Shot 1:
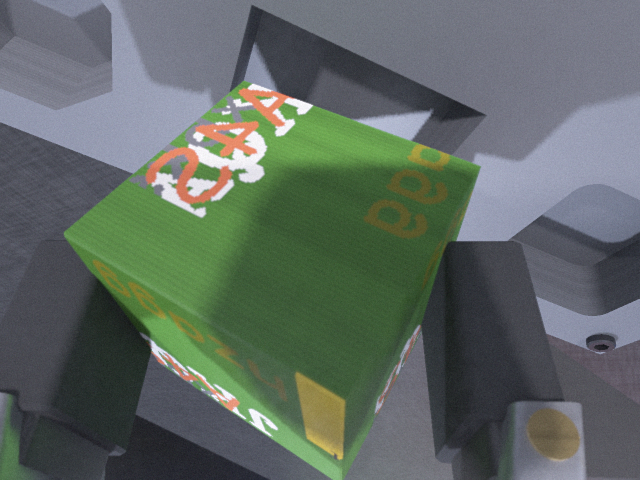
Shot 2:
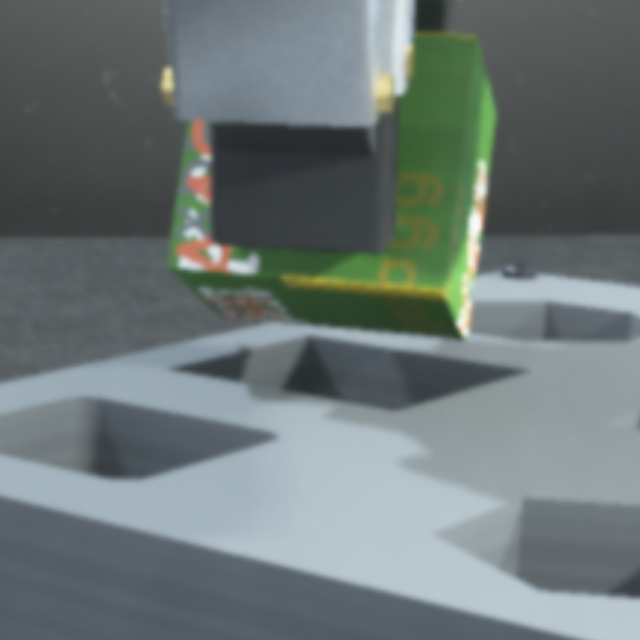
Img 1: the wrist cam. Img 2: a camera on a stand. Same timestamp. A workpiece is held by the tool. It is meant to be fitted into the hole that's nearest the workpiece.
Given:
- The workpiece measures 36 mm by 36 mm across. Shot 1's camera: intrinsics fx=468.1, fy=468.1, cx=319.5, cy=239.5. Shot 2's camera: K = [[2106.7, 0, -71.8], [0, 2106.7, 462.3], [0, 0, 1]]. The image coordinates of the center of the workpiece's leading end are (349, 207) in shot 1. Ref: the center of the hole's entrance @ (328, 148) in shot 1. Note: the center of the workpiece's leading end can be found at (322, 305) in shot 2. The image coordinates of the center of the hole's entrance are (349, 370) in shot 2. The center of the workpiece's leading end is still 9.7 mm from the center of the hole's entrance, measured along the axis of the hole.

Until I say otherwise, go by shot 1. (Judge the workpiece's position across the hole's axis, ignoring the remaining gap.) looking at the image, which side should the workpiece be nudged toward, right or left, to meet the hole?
left
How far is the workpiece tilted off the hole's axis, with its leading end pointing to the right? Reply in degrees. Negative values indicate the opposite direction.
20
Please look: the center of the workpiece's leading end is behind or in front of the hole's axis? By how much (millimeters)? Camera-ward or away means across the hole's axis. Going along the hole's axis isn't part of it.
behind, 2.4 mm
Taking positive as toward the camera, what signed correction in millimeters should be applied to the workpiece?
+2.4 mm
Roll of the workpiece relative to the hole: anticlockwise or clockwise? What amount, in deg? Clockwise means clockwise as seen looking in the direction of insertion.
anticlockwise, 23 degrees
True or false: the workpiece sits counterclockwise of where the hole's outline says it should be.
True.
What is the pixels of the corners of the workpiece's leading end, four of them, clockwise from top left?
(245, 79), (482, 164), (433, 310), (272, 231)
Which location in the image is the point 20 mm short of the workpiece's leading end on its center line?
(280, 298)
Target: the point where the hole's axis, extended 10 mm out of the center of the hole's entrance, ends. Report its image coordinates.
(316, 190)
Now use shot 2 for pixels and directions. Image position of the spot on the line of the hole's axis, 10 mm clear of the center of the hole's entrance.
(353, 299)
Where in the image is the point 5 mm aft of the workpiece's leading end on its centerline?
(327, 270)
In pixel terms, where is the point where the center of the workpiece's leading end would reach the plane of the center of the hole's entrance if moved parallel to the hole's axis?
(318, 375)
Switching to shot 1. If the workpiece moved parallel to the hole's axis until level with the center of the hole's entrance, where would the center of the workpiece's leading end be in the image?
(358, 165)
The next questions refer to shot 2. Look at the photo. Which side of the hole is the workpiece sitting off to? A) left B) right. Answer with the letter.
A
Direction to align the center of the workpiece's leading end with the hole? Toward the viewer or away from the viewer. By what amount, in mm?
away, 4.7 mm
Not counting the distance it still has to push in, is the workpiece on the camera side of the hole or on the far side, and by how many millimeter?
On the camera side, 4.7 mm.
